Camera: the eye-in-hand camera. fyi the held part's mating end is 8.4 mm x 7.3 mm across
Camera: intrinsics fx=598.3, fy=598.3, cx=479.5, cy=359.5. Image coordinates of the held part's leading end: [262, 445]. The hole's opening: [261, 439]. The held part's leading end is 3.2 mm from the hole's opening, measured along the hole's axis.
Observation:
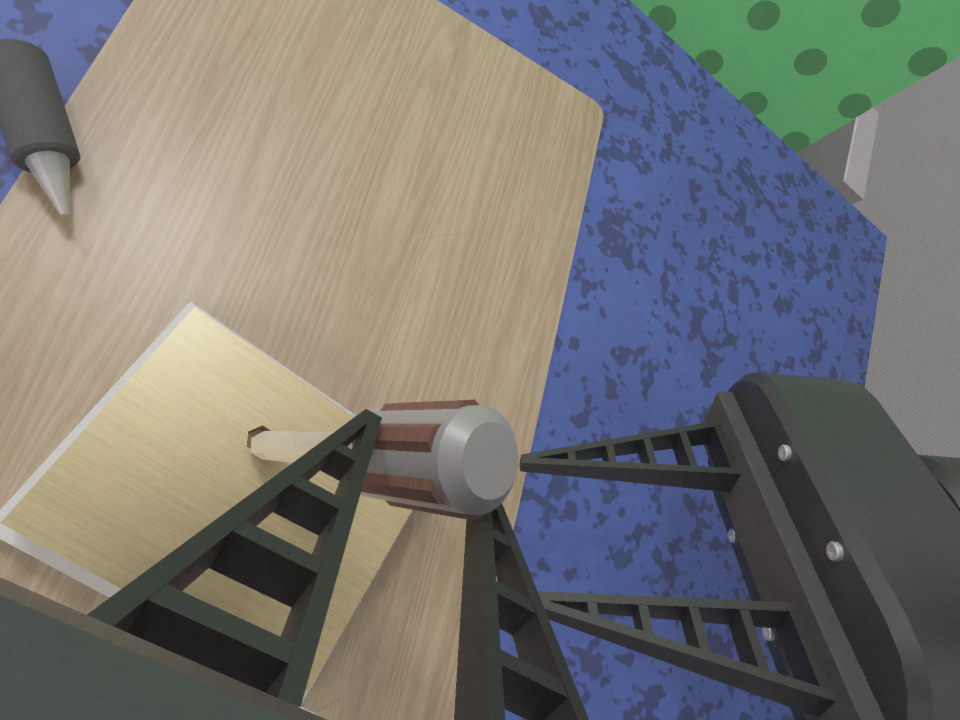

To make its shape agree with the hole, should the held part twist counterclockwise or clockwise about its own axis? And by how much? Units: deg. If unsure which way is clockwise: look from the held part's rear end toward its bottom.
clockwise, 3.0°

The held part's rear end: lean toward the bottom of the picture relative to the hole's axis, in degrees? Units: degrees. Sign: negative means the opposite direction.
6.4

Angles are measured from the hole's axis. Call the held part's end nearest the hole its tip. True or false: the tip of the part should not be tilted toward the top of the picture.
True

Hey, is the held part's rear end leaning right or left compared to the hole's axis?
right

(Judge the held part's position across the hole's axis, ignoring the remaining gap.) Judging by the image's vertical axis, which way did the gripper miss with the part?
Down

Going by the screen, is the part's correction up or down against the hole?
The correction is up on the screen.
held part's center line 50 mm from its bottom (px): [347, 450]
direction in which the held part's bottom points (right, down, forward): [-0.67, 0.08, 0.73]
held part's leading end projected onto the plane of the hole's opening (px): [261, 446]
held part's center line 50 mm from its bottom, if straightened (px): [288, 421]
